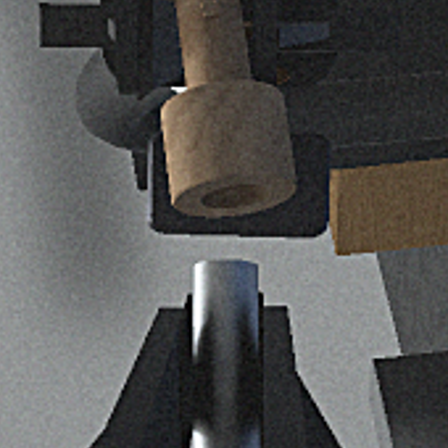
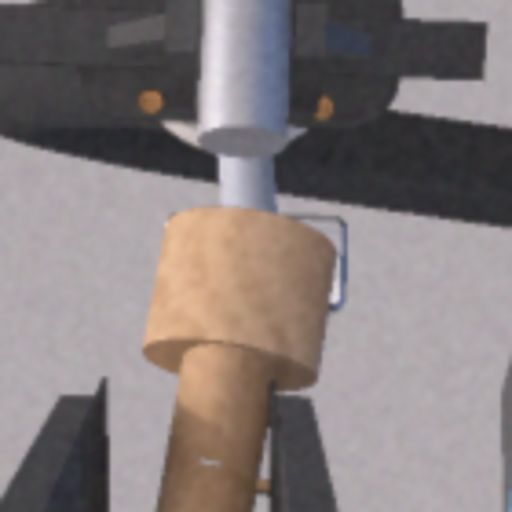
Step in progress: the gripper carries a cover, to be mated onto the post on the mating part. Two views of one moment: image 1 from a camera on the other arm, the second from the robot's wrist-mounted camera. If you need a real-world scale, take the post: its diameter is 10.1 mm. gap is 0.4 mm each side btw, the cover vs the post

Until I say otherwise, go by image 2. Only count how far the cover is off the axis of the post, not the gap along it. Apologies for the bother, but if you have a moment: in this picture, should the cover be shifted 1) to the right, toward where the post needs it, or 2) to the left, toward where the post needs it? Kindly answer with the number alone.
2
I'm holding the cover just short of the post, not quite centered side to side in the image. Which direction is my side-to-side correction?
Leftward.
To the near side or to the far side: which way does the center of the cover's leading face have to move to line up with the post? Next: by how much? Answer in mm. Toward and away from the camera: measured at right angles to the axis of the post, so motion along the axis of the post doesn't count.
near side, 3.1 mm
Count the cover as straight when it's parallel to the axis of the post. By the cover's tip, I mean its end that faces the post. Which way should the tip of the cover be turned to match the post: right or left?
Left
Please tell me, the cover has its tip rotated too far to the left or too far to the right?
Too far to the right.
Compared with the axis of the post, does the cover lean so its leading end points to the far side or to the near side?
far side
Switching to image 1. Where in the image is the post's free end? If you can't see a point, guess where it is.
[226, 266]
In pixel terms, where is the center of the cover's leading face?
[235, 197]
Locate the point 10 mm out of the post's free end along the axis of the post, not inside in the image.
[226, 205]
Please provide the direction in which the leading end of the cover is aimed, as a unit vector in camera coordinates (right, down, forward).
[0.13, 0.96, -0.23]
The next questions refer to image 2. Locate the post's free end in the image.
[242, 142]
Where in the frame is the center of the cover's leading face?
[251, 239]
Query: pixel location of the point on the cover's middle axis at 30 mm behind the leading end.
[207, 497]
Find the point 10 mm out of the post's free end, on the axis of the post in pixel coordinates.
[239, 226]
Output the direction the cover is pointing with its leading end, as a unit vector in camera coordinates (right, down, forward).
[0.17, -0.95, 0.26]
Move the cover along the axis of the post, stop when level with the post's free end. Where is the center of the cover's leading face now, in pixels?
[254, 152]
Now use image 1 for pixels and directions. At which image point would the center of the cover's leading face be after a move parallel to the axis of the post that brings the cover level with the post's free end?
[235, 262]
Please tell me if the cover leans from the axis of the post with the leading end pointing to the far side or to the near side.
near side
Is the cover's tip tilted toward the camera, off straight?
Yes.
